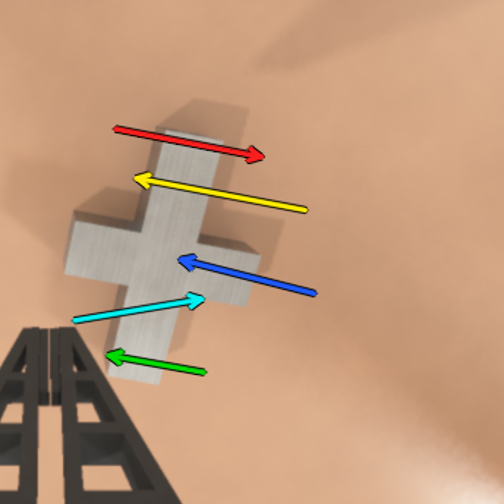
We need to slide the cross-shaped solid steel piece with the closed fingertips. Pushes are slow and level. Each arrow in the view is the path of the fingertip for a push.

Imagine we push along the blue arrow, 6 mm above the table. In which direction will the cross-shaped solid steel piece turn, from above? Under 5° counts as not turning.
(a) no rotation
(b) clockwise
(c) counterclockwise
a

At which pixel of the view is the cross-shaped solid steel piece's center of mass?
(157, 257)

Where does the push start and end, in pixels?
From (314, 293) to (181, 259)
